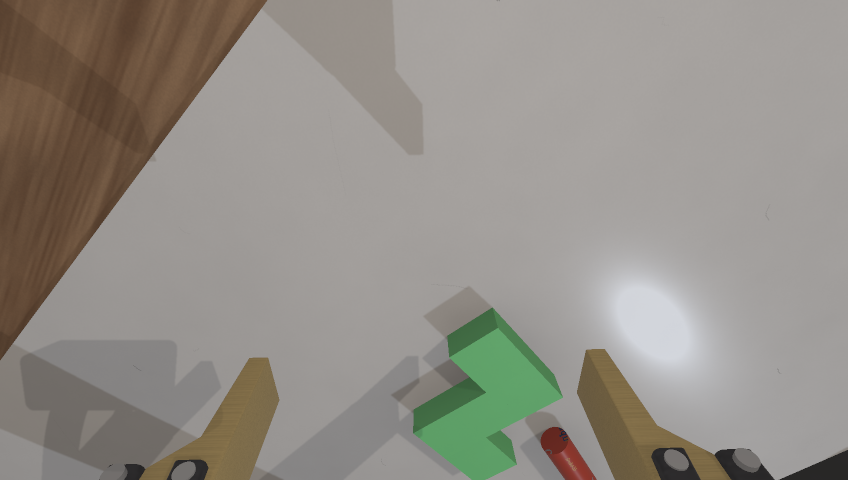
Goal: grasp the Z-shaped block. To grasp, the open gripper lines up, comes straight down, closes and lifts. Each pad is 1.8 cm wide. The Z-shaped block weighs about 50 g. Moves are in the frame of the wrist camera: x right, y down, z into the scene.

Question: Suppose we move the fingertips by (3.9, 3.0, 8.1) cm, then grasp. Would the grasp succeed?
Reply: Yes.

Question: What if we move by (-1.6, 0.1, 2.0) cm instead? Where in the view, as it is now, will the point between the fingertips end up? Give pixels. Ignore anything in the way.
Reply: (383, 358)

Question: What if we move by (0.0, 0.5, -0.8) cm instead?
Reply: (427, 403)
